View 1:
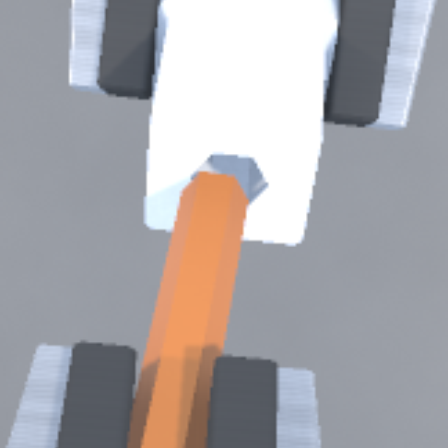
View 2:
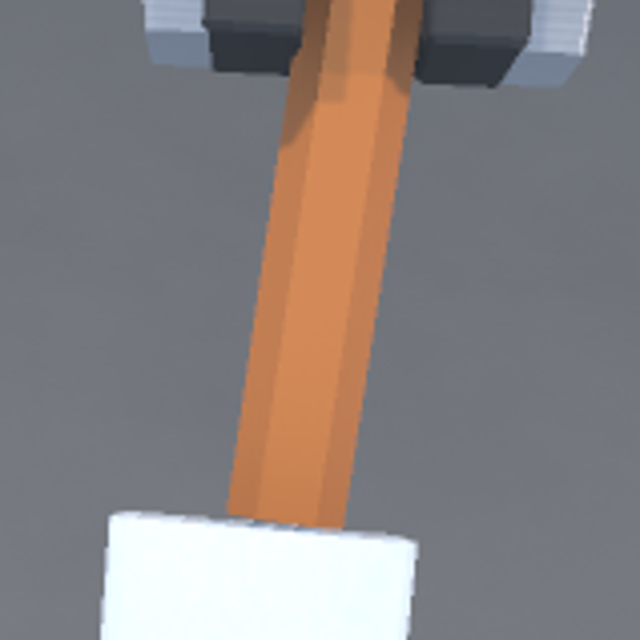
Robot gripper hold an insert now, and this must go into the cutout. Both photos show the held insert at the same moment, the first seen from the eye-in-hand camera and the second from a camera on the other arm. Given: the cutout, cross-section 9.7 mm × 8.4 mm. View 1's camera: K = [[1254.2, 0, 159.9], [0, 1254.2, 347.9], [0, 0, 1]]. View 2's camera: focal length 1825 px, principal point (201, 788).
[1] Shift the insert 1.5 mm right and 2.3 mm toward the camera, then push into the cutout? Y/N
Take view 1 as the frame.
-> No. Swing the insert's back end 3° right, pivoting on its tip. Then make that move, and push it straight in.
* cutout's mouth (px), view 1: (229, 181)
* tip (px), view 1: (215, 195)
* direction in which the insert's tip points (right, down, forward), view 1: [0.16, -0.74, 0.65]
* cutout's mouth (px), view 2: (262, 526)
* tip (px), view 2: (284, 521)
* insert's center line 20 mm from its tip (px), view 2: (327, 233)
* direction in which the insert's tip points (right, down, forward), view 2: [-0.14, 0.97, 0.17]
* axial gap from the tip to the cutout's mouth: 0.4 mm
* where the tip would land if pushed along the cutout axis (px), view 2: (283, 527)
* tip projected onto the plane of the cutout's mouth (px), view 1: (215, 193)
